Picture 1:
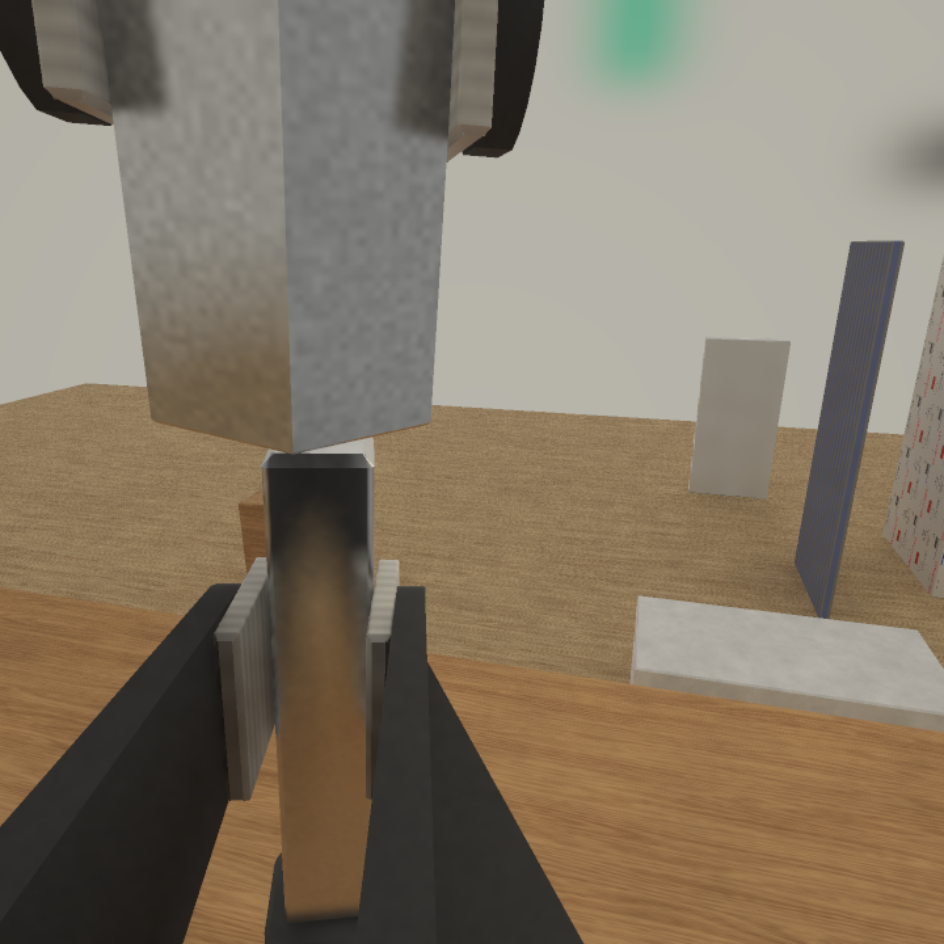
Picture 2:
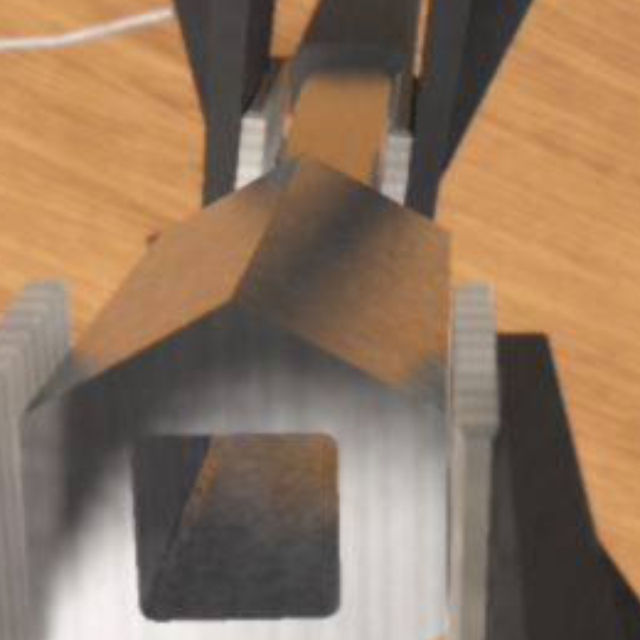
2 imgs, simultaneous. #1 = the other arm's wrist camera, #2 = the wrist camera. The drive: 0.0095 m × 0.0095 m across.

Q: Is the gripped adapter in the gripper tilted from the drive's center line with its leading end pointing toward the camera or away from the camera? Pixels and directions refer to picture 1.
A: Away
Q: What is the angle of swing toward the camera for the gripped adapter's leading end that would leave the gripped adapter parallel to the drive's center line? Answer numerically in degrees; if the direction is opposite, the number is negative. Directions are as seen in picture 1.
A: 6
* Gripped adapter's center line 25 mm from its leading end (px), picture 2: [251, 486]
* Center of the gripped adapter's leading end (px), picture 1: [300, 398]
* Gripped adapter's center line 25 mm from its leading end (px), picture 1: [290, 47]
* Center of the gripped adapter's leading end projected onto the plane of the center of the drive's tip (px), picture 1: [302, 453]
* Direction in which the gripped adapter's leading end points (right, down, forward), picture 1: [-0.09, 0.90, 0.42]
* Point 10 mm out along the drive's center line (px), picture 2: [279, 394]
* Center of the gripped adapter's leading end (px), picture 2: [308, 309]
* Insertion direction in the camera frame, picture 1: [-0.05, 0.94, 0.33]
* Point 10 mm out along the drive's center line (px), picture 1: [319, 329]
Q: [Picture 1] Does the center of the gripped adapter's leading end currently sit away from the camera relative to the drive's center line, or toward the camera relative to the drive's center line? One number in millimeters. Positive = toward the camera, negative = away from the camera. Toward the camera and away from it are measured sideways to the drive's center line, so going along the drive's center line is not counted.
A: 3.7
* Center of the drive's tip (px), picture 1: [321, 440]
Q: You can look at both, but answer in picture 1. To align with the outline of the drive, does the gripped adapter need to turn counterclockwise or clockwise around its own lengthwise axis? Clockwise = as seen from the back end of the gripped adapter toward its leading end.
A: Clockwise
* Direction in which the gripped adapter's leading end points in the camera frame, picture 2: [-0.05, -0.18, 0.98]
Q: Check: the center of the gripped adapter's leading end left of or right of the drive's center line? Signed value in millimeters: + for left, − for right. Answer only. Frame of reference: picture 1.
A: 1.7
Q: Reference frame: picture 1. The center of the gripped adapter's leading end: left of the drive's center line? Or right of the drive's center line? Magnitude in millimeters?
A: Left, 1.7 mm
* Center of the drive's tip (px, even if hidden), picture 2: [296, 324]
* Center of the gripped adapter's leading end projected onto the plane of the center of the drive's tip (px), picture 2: [315, 280]
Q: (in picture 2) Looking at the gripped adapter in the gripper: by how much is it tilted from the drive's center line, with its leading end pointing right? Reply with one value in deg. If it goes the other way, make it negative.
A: 2
